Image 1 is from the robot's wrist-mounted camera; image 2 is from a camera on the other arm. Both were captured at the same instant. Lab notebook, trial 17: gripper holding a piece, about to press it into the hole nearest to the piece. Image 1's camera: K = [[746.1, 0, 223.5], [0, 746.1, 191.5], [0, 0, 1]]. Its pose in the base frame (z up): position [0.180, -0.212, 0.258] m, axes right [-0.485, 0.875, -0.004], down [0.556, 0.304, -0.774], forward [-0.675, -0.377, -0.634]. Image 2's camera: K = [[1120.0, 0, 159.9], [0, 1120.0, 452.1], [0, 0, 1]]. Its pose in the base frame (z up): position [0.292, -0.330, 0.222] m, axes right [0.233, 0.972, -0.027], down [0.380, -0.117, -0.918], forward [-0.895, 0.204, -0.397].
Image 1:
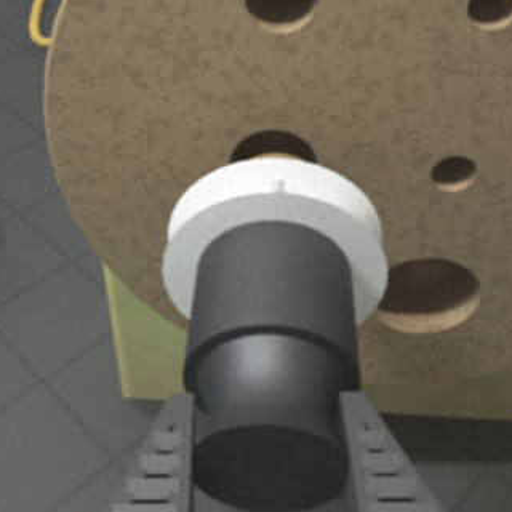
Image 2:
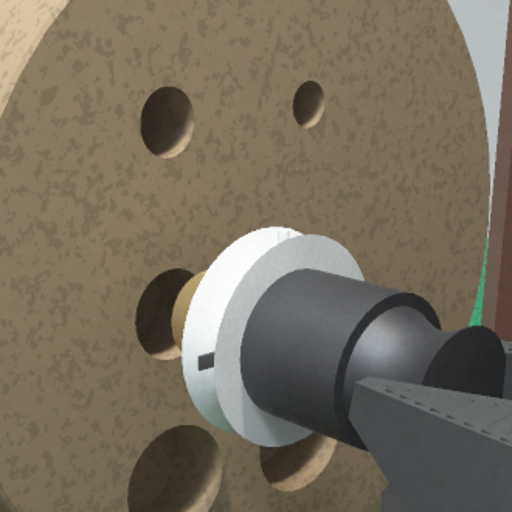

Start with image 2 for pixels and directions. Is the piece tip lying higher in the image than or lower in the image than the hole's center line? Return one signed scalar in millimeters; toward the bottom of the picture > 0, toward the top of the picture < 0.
-2.3
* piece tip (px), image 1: (275, 189)
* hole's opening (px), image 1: (273, 166)
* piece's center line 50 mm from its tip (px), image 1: (271, 368)
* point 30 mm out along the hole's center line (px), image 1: (270, 252)
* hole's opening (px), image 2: (172, 314)
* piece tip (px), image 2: (206, 315)
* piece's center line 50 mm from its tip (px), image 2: (377, 369)
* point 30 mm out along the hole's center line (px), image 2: (261, 344)
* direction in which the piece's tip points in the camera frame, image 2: [-0.62, -0.30, 0.73]
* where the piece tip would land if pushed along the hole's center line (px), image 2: (174, 304)
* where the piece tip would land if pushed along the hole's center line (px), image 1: (276, 159)
